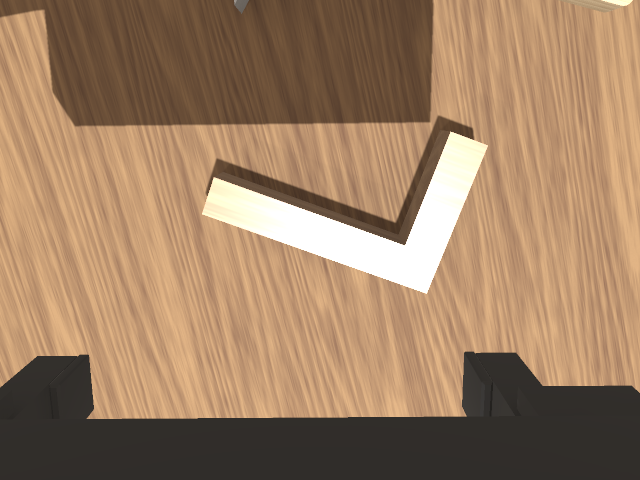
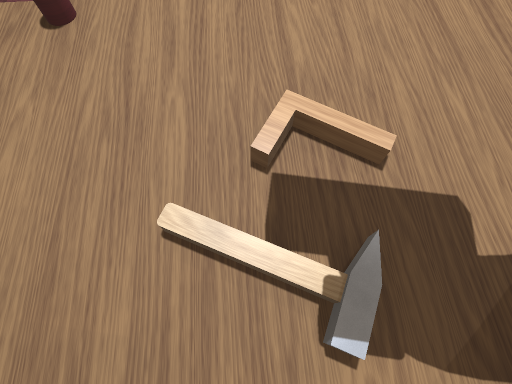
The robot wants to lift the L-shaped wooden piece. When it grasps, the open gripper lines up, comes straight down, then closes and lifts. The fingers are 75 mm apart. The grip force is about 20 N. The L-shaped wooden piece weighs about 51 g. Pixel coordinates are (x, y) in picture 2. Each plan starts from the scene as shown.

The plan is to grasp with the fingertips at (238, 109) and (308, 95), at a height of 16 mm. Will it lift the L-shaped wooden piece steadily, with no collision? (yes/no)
no

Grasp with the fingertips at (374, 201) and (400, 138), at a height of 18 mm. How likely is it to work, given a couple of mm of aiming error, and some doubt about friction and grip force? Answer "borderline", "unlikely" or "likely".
unlikely

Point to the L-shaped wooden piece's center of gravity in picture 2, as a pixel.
(313, 129)
